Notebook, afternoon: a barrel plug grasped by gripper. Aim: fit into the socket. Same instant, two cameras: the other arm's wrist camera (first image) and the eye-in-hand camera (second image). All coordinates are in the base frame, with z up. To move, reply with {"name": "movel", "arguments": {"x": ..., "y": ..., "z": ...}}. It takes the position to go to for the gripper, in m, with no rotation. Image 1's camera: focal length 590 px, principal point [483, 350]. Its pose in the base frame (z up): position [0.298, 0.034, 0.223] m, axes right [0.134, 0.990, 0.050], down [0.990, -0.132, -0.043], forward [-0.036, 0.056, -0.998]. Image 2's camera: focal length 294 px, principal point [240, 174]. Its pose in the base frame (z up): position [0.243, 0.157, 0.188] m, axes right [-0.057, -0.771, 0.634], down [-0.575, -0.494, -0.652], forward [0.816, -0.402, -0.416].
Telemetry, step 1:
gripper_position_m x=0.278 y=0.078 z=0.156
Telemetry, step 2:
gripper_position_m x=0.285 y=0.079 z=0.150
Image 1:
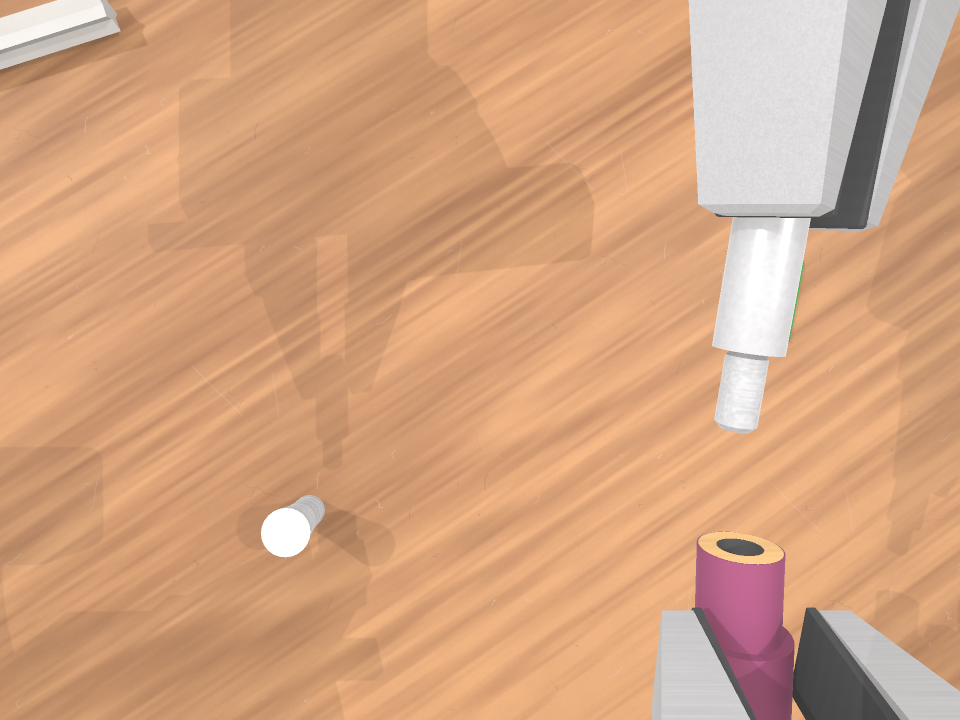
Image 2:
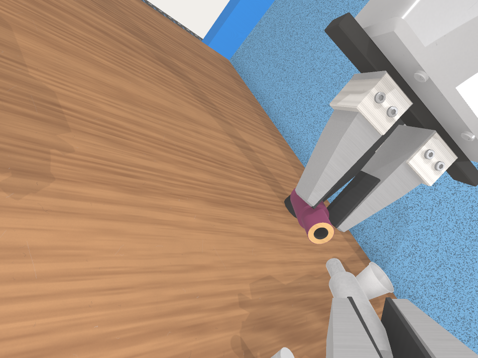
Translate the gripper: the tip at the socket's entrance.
{"name": "movel", "arguments": {"x": 0.301, "y": 0.078, "z": 0.149}}

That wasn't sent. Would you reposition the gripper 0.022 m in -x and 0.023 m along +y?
{"name": "movel", "arguments": {"x": 0.263, "y": 0.102, "z": 0.150}}
